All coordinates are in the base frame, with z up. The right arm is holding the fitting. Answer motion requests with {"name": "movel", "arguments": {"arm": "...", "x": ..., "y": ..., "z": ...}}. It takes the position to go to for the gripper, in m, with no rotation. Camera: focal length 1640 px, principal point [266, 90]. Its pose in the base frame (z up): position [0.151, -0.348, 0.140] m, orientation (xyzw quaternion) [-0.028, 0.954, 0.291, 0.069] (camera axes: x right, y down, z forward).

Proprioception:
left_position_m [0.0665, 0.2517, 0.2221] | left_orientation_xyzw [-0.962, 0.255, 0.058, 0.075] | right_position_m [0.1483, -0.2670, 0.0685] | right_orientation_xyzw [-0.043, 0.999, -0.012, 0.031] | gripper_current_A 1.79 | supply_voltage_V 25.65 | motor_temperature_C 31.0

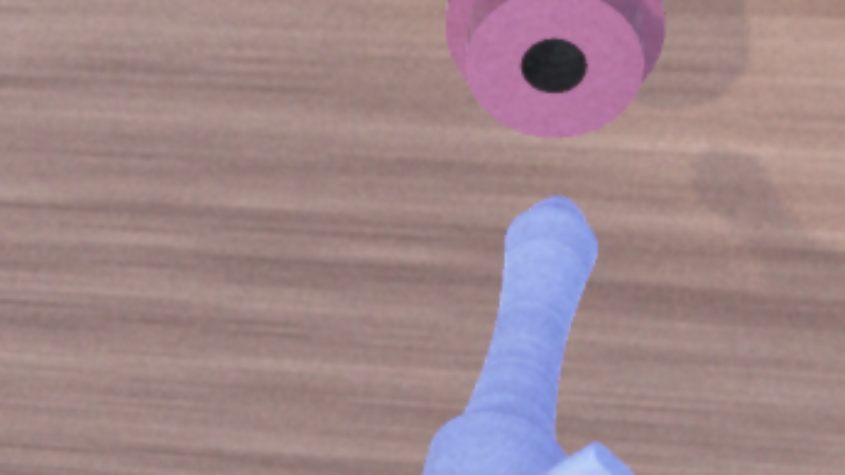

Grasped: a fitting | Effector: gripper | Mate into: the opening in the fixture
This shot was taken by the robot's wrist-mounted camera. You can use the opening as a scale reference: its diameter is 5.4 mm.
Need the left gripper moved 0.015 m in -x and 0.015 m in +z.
{"name": "movel", "arguments": {"arm": "left", "x": 0.0515, "y": 0.2517, "z": 0.2371}}
